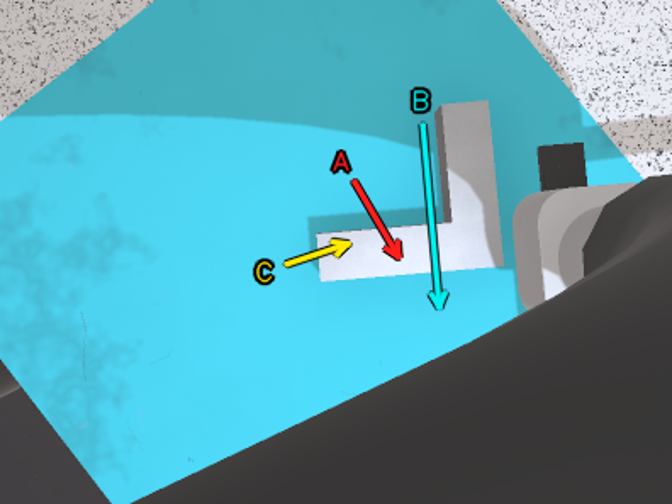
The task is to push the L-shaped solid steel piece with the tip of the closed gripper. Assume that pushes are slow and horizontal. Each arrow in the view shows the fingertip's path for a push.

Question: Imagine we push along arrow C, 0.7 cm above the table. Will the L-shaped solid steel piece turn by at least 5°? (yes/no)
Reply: no
